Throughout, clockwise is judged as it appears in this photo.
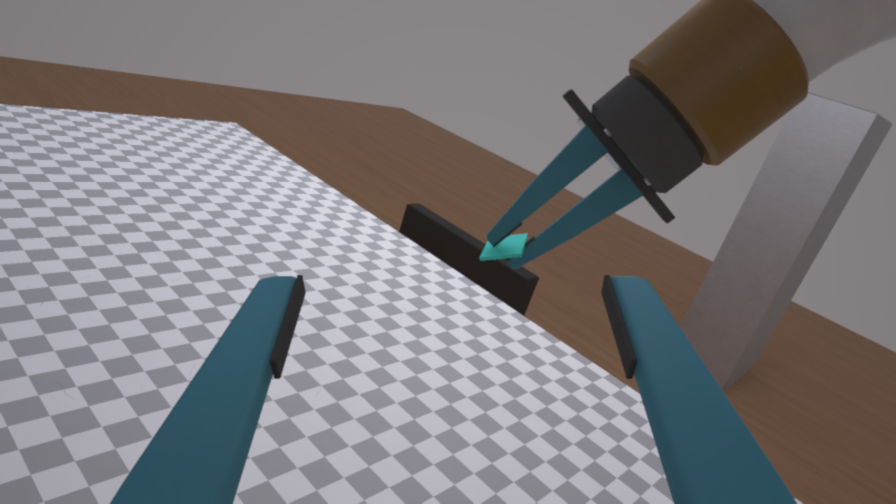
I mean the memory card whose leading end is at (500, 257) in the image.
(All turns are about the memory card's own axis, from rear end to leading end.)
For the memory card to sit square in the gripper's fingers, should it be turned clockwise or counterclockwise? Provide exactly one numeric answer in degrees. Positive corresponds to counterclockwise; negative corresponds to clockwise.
+31
